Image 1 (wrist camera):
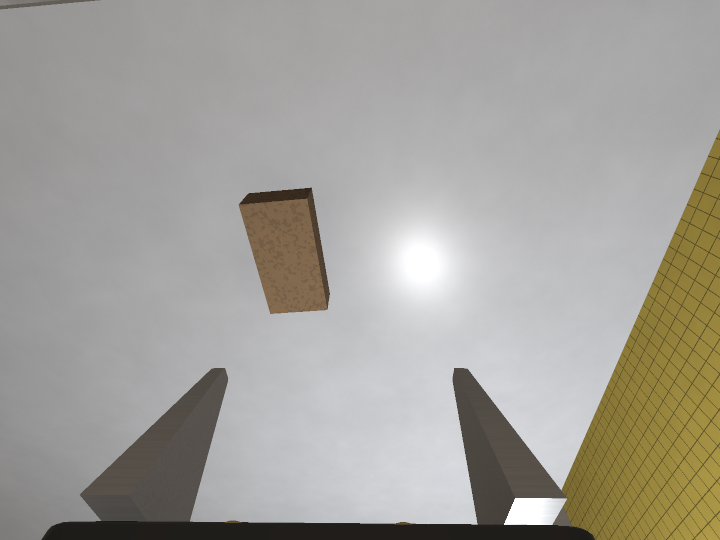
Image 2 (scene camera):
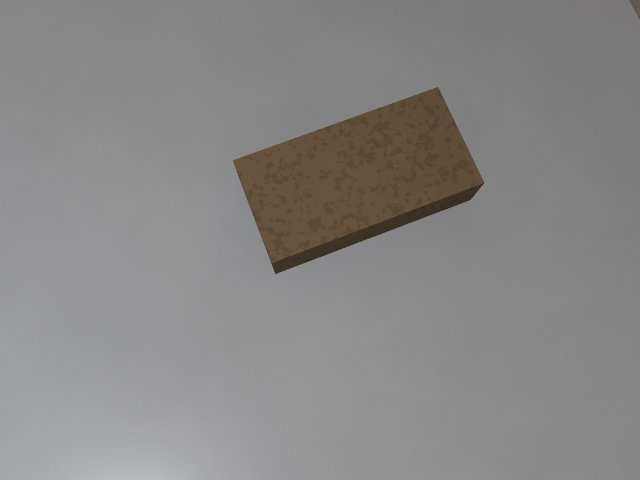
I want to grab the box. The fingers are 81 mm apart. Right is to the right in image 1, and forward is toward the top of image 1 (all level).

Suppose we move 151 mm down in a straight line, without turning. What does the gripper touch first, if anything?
The box
